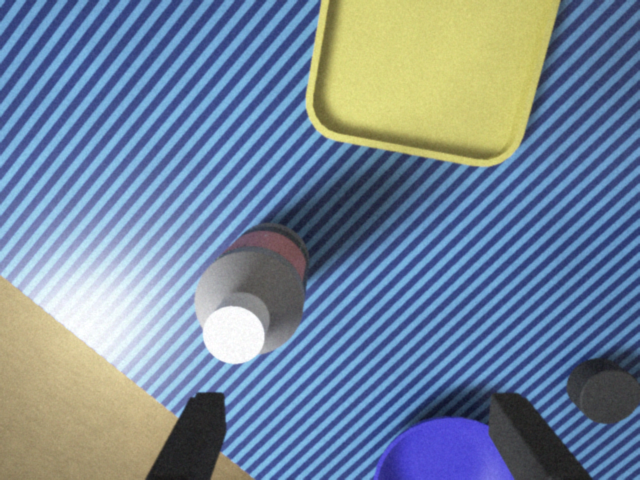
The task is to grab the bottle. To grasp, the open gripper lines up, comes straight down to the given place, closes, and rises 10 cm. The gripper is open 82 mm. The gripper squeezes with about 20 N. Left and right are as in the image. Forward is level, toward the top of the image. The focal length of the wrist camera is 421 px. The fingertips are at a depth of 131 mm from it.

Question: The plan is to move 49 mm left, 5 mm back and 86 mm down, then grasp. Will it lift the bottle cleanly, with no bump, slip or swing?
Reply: Yes.

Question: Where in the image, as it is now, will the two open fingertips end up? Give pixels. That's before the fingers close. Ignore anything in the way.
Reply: (168, 320) and (327, 320)

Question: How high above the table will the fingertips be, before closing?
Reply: 109 mm

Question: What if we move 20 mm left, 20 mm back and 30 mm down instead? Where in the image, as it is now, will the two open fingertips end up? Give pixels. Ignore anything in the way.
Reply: (194, 412) and (403, 413)

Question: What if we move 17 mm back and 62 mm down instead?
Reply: (258, 364) and (434, 364)
